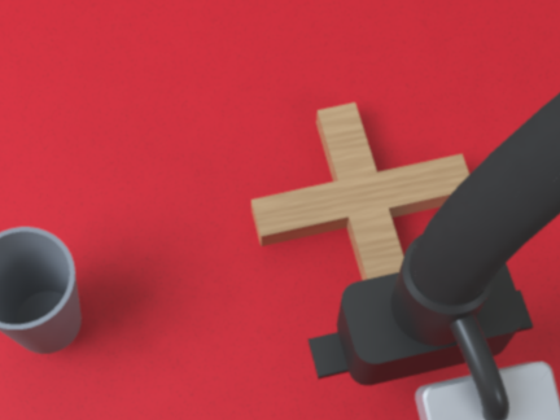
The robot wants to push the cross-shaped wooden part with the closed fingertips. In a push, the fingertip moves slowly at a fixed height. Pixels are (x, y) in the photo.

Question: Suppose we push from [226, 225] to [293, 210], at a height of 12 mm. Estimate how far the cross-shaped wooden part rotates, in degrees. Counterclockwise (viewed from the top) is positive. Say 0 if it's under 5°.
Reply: 0
